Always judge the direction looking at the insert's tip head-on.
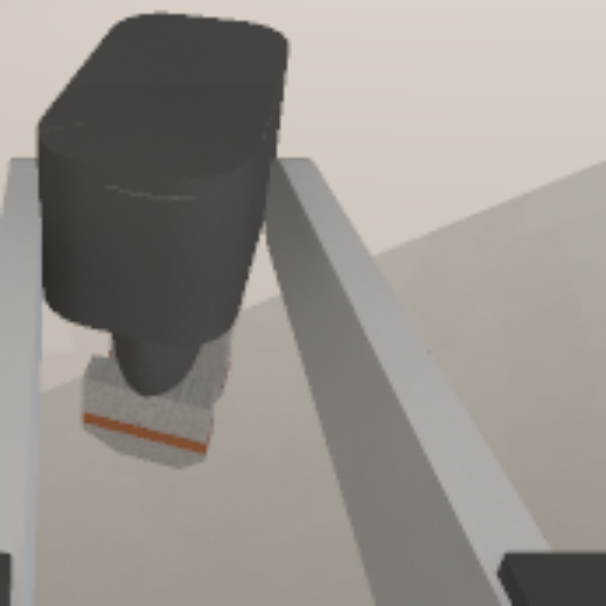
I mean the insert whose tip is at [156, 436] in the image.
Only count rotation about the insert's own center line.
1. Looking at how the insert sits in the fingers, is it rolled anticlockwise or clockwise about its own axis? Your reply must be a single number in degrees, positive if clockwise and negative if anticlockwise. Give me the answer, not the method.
-20
